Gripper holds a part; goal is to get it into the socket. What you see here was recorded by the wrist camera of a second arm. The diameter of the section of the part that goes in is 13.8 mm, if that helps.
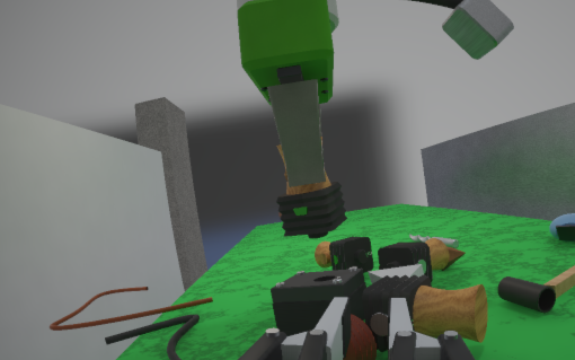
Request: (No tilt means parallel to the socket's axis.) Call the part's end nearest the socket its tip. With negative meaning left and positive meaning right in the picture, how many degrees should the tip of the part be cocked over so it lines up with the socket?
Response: -3.1°

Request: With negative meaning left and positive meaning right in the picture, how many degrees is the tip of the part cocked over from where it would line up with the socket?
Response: 3.1°

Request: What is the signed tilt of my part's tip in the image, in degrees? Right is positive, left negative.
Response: 3.1°

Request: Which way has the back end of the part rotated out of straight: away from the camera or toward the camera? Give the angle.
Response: Toward the camera, 7.7°

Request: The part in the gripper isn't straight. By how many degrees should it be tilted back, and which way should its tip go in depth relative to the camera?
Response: 7.7°, tip toward the camera
